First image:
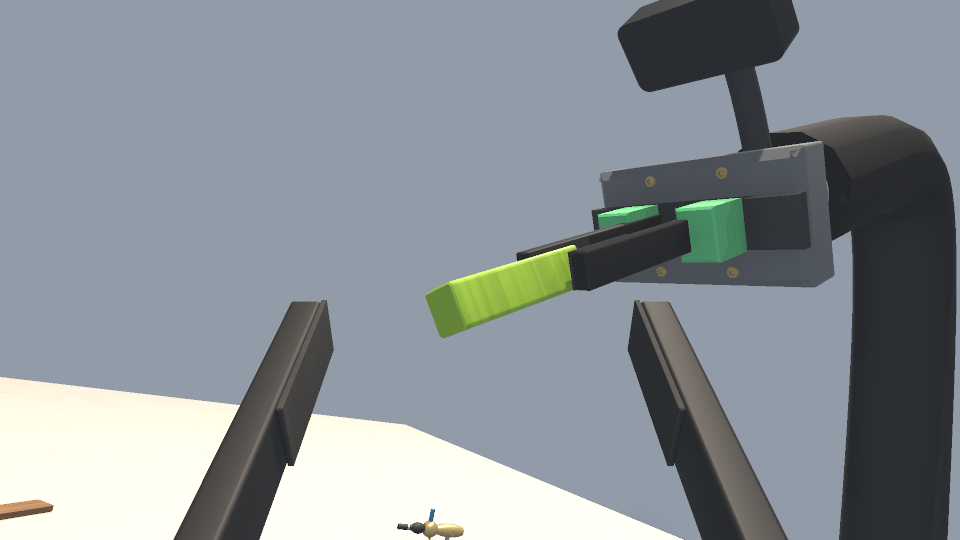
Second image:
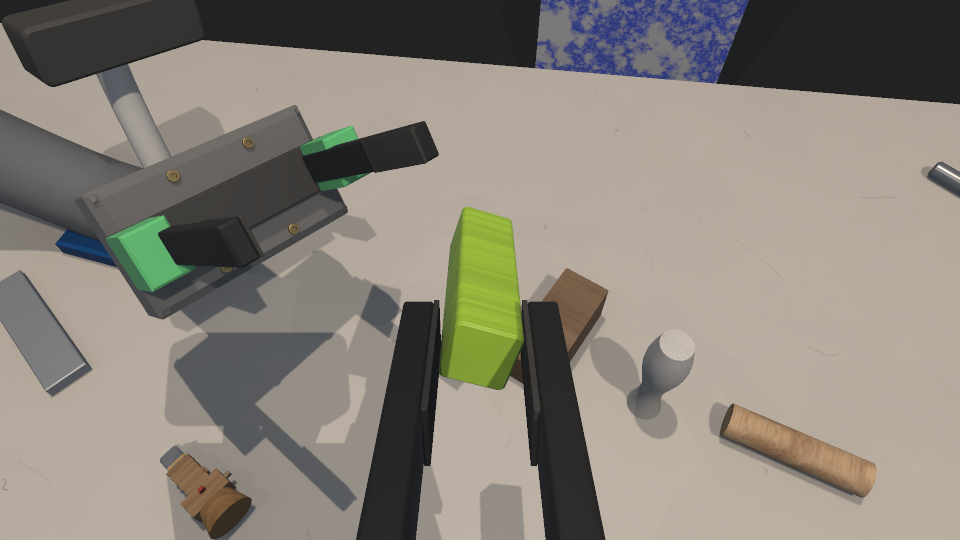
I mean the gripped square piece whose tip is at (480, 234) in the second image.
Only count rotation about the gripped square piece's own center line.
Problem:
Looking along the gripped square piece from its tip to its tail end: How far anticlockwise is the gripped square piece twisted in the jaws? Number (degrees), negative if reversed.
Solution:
18
